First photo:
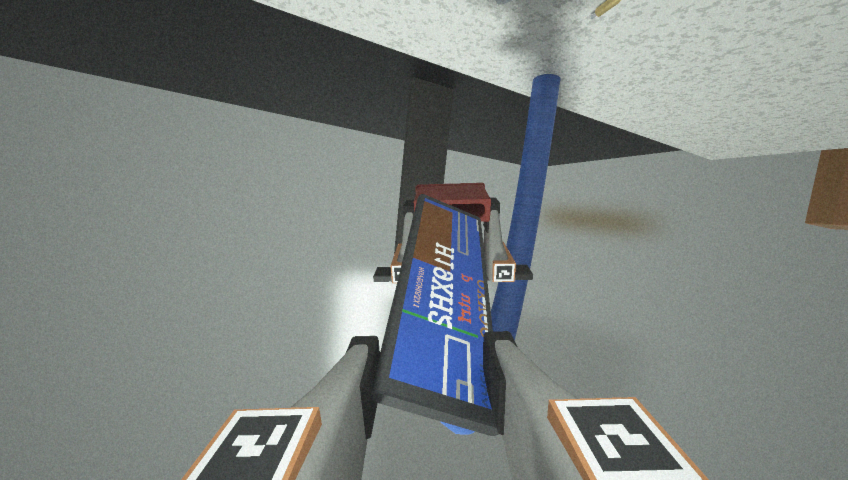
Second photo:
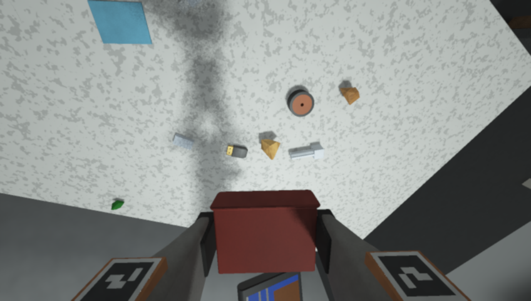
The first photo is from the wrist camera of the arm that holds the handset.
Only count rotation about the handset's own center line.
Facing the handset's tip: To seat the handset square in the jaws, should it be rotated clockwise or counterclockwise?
clockwise
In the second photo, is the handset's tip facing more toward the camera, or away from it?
toward
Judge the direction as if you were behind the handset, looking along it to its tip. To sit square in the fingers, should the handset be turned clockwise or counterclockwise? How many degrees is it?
counterclockwise, 25°
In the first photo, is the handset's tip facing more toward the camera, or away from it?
away
